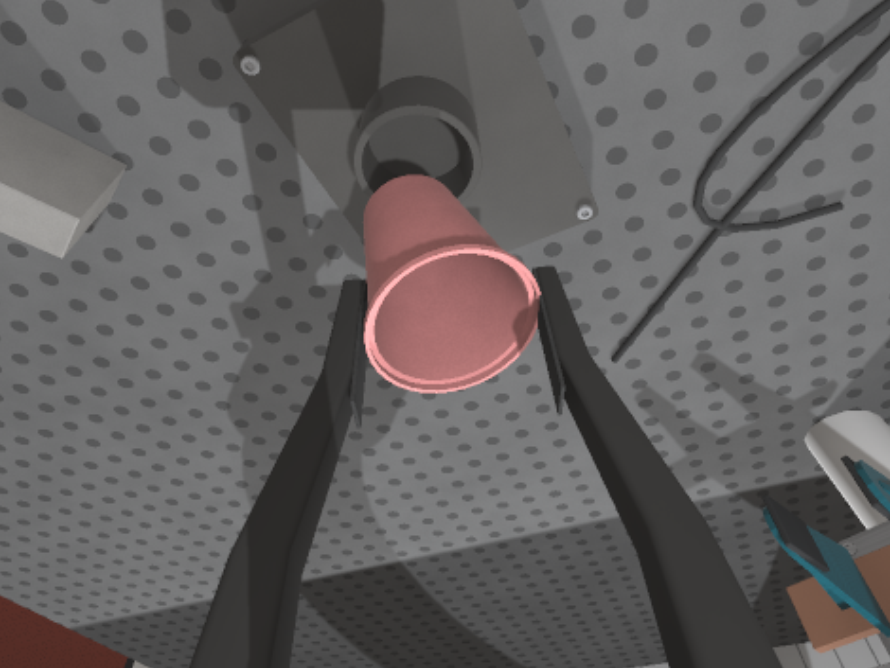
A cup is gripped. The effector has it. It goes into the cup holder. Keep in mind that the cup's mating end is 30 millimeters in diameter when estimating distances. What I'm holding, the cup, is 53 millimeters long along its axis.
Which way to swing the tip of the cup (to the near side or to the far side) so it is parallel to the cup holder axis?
Near side

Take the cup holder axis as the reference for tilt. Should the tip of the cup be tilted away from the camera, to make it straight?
No

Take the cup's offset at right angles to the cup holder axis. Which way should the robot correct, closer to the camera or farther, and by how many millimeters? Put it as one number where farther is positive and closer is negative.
-11.0 mm

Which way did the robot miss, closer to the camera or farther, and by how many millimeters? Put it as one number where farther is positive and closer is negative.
+11.0 mm

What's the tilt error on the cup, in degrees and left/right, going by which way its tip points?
13.6° left

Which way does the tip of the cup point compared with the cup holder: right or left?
Left

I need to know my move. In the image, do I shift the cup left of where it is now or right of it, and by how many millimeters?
Right of it, 1.4 mm

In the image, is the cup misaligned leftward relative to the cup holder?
Yes

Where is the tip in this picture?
(410, 217)

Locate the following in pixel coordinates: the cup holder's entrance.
(417, 166)

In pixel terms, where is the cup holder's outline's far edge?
(415, 211)

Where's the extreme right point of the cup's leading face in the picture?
(455, 214)

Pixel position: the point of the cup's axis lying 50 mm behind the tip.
(452, 317)

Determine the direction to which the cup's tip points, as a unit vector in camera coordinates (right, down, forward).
[-0.25, -0.50, 0.83]

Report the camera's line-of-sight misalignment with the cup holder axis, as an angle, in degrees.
30.0°

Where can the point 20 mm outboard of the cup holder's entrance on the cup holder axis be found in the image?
(415, 199)

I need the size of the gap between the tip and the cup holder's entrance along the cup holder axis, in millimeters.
13.8 mm

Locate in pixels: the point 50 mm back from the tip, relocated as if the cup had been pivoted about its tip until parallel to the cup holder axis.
(403, 334)

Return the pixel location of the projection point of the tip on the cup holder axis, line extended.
(416, 188)

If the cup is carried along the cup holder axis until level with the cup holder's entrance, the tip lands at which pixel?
(411, 193)
